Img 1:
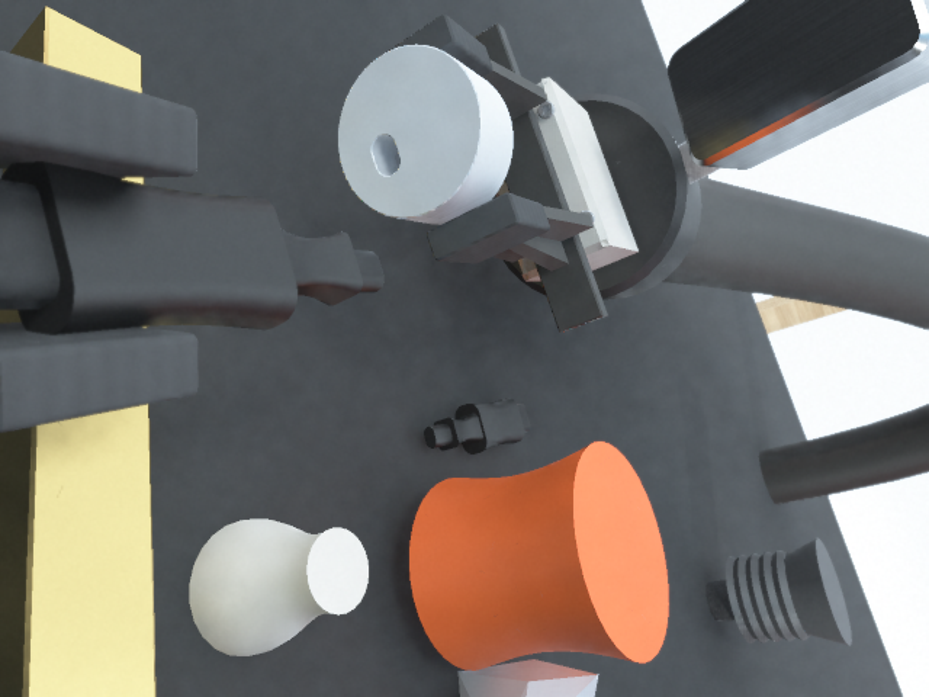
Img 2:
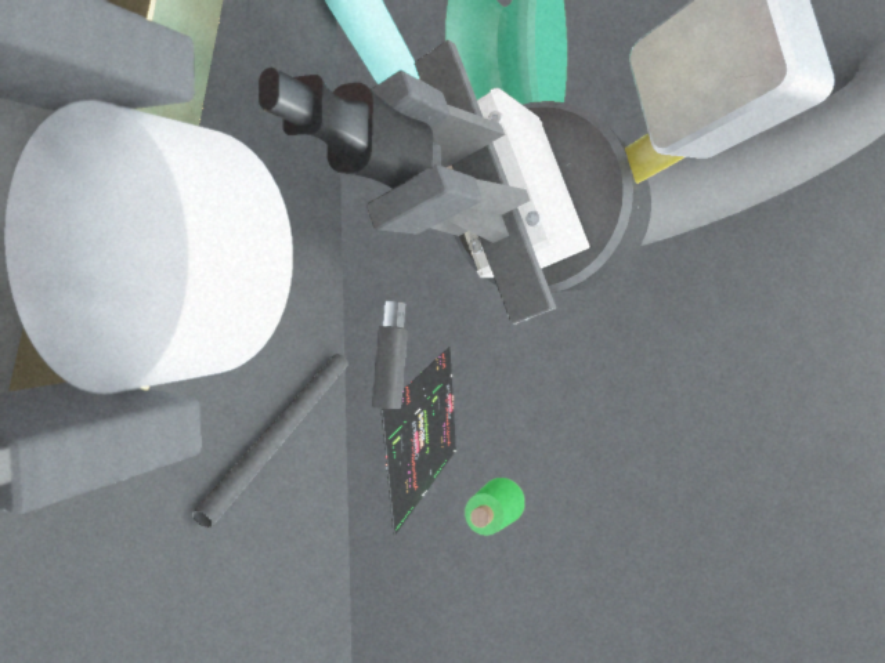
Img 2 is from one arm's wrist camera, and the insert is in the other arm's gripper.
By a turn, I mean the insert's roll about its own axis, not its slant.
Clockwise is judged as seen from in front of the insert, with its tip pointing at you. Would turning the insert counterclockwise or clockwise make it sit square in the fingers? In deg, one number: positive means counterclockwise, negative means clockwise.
24
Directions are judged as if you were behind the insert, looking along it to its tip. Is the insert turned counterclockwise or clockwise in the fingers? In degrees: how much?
24° counterclockwise
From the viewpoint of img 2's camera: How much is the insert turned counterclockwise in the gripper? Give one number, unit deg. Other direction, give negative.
-24
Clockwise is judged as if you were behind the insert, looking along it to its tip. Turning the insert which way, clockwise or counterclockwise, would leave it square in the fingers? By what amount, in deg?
24° clockwise
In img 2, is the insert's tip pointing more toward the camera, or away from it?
Toward
